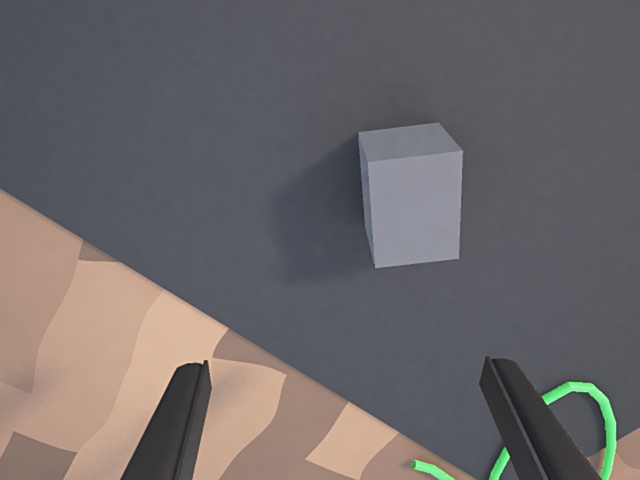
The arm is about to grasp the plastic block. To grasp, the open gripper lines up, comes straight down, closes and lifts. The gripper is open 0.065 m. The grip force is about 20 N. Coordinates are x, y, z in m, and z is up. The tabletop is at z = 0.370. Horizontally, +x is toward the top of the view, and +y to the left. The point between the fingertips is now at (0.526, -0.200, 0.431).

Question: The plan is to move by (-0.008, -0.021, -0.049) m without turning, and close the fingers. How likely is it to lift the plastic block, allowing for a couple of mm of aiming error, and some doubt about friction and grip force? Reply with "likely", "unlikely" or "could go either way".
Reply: unlikely

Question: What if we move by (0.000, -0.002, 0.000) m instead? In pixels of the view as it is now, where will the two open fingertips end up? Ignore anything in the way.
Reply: (216, 373) and (488, 369)

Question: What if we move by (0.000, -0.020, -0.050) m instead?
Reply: (297, 259) and (493, 258)

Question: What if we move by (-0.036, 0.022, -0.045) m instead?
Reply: (179, 356) and (362, 354)

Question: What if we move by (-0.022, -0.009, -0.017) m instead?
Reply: (258, 387) and (479, 383)
